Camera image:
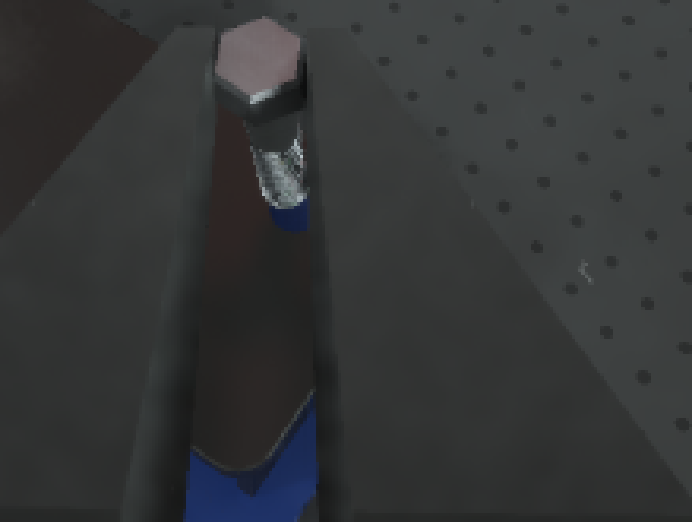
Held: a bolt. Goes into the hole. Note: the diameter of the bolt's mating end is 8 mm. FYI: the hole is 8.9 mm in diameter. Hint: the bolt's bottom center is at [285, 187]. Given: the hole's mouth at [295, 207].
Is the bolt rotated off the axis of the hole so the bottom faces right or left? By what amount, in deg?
6 deg right
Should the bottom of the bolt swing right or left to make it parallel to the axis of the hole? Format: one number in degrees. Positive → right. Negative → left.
-6
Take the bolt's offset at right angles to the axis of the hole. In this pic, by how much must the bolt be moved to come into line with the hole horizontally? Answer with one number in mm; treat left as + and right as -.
-1.7 mm
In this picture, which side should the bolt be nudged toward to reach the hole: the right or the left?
It should be nudged toward the right.
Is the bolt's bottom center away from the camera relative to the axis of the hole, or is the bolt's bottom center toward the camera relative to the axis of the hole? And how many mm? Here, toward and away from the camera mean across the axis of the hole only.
0.6 mm toward
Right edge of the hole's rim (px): [321, 208]
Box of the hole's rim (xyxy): [268, 183, 321, 232]
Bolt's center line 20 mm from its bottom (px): [272, 126]
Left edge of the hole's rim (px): [268, 206]
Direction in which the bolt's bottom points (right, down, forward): [0.12, 0.55, 0.83]
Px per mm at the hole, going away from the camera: 5.5
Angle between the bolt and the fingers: 55 deg
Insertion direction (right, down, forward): [0.01, 0.55, 0.83]
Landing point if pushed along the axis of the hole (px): [285, 210]
